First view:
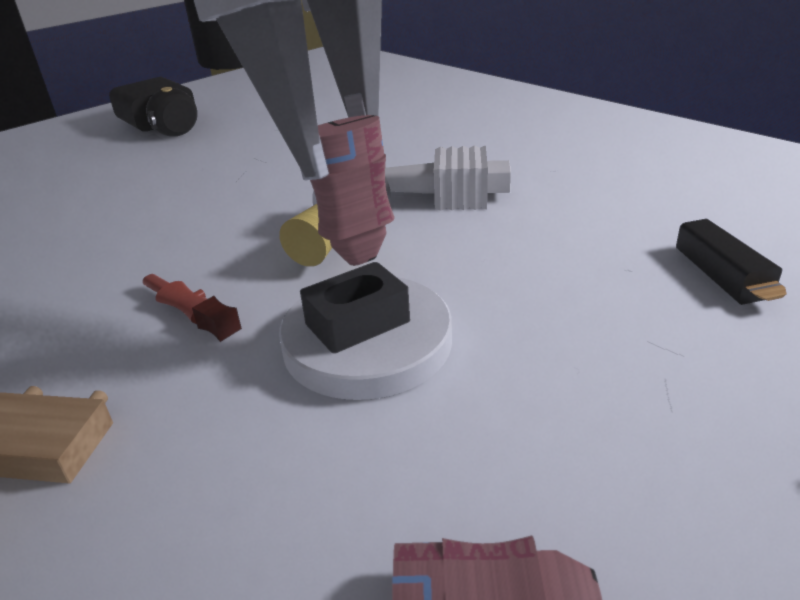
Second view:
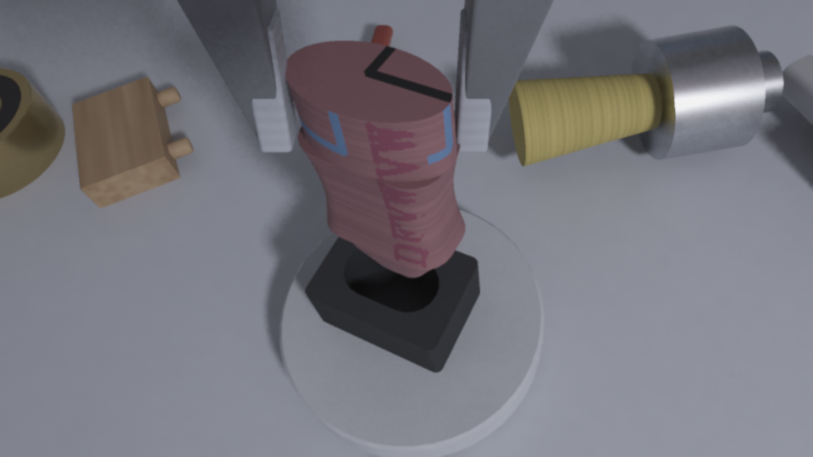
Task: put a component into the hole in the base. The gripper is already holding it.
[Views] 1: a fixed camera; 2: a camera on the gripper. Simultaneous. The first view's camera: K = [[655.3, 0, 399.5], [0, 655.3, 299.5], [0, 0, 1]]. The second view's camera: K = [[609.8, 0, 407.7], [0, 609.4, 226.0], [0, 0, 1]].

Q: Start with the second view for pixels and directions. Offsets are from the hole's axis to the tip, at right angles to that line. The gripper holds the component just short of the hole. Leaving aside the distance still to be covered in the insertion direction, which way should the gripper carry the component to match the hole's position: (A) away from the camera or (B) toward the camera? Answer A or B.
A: A
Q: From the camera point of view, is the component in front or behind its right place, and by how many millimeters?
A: In front, 3 mm
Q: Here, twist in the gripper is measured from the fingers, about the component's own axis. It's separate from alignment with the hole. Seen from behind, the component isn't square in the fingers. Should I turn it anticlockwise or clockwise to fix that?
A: anticlockwise
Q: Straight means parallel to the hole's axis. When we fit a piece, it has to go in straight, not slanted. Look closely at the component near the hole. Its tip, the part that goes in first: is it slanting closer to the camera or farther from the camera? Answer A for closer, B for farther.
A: A
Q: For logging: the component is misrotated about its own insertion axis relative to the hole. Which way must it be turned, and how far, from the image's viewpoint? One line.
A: counterclockwise 2 degrees
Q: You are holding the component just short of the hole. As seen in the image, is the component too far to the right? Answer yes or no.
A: Yes
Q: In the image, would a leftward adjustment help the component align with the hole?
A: Yes
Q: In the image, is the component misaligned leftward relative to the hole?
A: No
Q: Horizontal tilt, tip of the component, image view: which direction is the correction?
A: Right
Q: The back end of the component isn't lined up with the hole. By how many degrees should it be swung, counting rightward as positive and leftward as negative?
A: -3°
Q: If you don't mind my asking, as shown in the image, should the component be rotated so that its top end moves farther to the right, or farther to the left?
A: Its top end should move 3° farther to the left.
